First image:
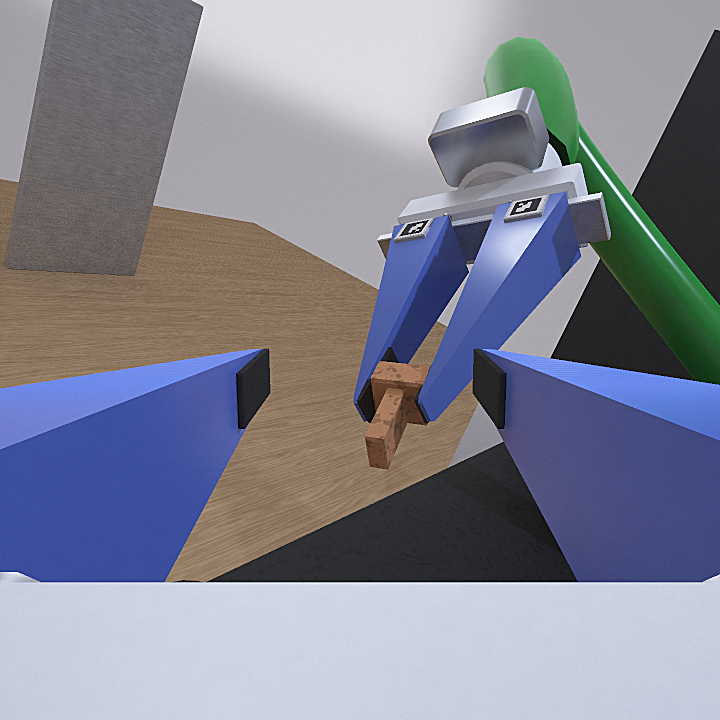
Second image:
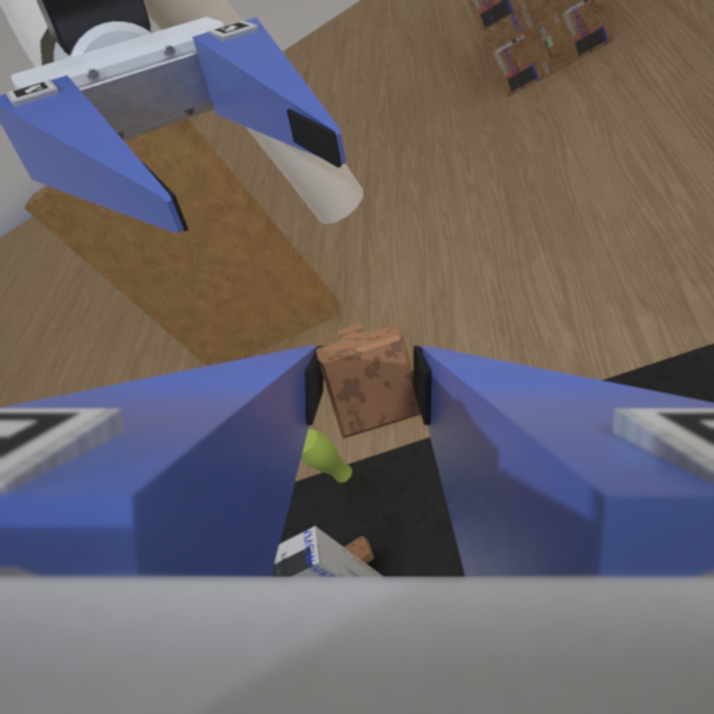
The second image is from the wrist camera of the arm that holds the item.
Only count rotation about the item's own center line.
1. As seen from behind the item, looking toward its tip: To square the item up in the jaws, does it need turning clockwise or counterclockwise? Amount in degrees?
15° clockwise
